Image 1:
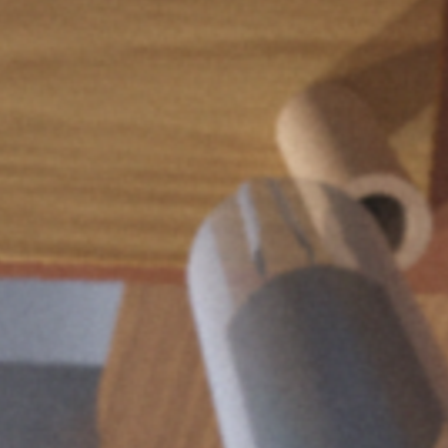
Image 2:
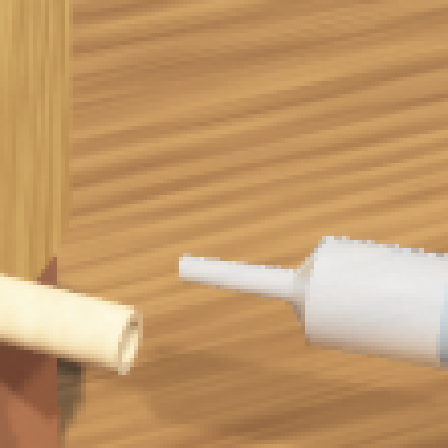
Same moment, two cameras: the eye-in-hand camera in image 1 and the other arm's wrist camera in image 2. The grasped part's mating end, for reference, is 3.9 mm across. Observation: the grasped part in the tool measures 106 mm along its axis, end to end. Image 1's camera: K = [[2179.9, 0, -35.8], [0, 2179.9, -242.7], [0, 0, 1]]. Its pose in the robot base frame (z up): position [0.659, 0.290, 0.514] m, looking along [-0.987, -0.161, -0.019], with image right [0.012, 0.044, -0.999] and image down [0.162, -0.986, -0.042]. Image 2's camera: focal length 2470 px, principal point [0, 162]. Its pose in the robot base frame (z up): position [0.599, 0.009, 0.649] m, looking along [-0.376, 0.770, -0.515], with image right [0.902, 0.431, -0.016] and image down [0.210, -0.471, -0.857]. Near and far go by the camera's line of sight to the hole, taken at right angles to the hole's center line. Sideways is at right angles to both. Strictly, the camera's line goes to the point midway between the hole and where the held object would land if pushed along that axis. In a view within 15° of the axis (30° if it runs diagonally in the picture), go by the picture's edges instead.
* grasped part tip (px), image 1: [261, 196]
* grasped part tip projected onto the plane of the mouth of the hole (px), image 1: [251, 172]

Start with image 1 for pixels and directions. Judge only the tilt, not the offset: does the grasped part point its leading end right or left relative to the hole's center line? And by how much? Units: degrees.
0 deg
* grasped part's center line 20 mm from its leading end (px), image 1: [296, 292]
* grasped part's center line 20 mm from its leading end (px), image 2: [349, 296]
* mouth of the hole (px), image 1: [376, 226]
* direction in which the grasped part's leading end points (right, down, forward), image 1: [0.02, -0.10, 0.99]
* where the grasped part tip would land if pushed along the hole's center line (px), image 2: [143, 258]

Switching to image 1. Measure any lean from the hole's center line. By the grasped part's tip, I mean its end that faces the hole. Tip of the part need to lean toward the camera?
Yes
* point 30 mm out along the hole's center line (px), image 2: [372, 404]

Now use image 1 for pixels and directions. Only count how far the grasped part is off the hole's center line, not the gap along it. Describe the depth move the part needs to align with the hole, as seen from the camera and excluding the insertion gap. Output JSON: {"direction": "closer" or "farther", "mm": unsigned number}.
{"direction": "farther", "mm": 7.8}

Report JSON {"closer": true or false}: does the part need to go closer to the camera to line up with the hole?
{"closer": false}
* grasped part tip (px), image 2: [182, 268]
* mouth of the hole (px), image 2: [129, 342]

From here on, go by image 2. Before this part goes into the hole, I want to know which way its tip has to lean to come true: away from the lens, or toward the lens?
Away from the lens

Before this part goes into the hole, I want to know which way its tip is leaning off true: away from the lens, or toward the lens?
Toward the lens
